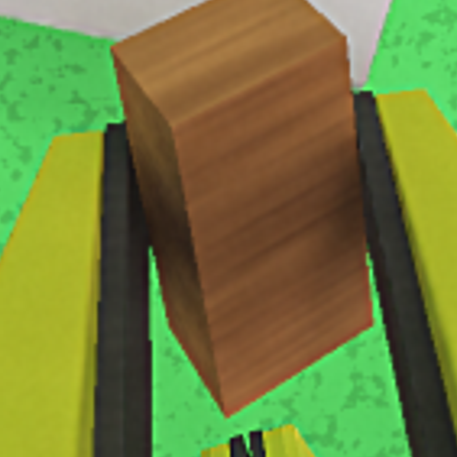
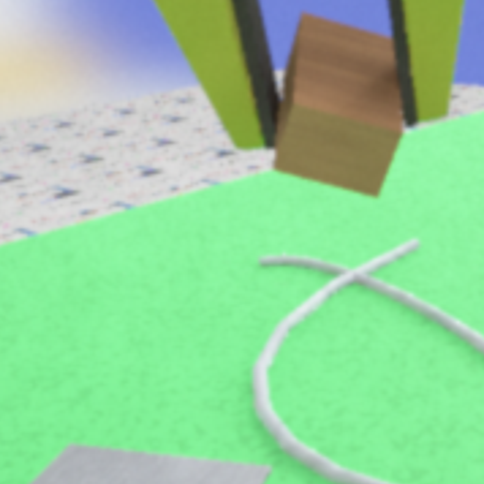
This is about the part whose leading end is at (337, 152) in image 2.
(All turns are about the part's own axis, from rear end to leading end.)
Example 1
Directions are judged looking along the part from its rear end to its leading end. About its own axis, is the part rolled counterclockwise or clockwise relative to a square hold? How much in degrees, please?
counterclockwise, 27 deg
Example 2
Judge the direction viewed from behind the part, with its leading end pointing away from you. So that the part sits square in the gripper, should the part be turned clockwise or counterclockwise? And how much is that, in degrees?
clockwise, 27 deg
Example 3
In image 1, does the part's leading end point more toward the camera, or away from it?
away
